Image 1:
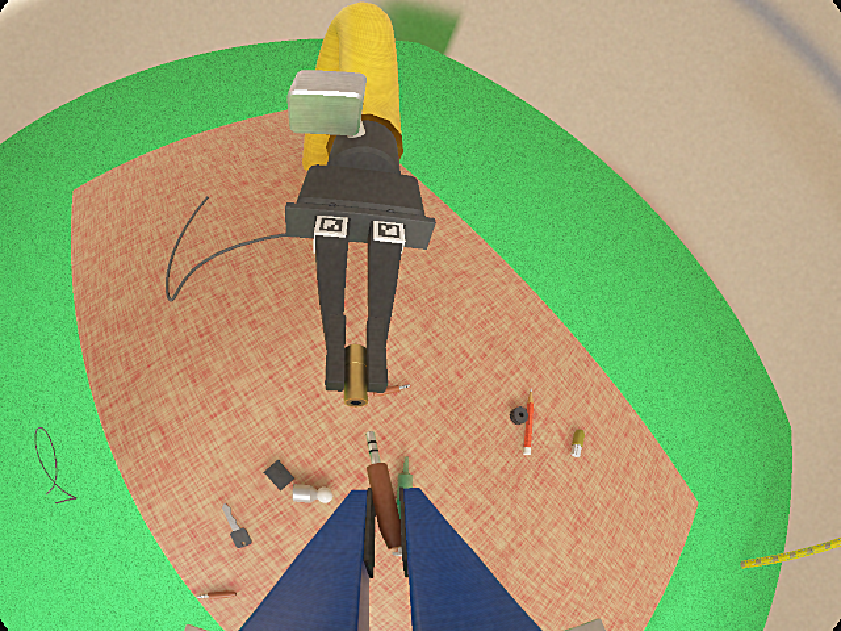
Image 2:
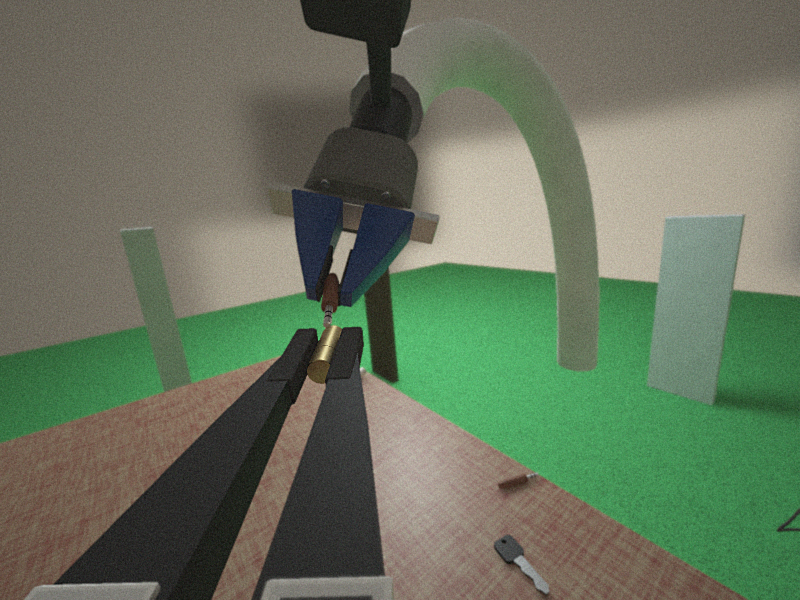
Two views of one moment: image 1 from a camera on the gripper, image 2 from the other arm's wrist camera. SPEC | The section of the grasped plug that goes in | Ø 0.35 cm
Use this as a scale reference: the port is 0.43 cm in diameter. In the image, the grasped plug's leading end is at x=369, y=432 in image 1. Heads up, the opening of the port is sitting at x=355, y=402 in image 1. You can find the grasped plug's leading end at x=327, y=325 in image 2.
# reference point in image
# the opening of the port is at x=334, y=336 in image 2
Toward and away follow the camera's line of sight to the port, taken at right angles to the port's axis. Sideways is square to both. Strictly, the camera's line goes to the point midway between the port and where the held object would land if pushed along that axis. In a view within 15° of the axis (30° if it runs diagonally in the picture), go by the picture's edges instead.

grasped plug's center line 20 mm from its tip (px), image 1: x=380, y=482
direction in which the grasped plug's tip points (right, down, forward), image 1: [-0.25, -0.67, 0.70]
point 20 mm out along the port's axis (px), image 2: x=342, y=314
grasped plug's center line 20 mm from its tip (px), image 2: x=330, y=300
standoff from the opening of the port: 11.6 mm
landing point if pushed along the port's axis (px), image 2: x=321, y=339
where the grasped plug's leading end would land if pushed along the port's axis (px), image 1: x=368, y=404

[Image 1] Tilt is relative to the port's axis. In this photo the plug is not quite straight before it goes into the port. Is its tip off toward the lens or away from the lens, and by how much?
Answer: Away from the lens, 9°

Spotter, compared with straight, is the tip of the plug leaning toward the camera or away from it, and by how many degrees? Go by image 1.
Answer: Away from the camera, 9°

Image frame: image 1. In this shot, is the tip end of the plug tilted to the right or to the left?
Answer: It's tilted to the left.

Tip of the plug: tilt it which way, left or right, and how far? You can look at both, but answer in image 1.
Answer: 7° to the right

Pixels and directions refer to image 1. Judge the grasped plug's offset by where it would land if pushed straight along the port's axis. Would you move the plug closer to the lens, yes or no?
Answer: Yes

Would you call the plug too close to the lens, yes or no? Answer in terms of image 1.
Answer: No
